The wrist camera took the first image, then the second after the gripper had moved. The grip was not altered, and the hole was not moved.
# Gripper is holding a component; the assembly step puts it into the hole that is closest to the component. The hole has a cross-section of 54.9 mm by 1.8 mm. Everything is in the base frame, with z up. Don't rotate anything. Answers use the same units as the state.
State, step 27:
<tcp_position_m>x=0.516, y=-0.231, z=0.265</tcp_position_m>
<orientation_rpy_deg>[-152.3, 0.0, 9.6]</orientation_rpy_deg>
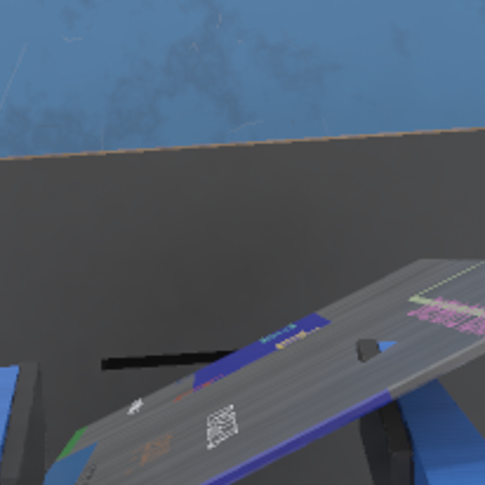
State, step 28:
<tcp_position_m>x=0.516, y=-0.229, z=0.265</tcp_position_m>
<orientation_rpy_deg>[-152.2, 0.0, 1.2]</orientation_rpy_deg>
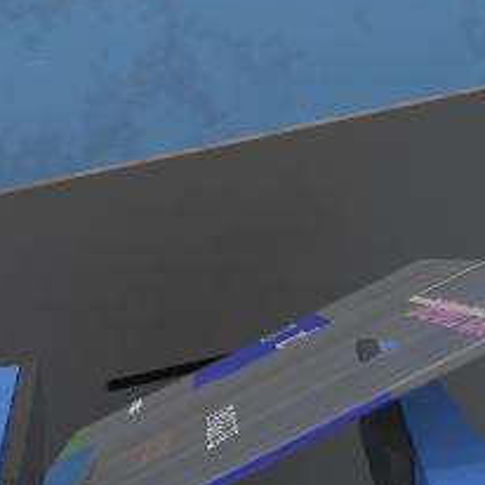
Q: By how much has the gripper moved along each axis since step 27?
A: x=0.000, y=0.002, z=0.000
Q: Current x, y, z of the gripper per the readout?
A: x=0.516, y=-0.229, z=0.265
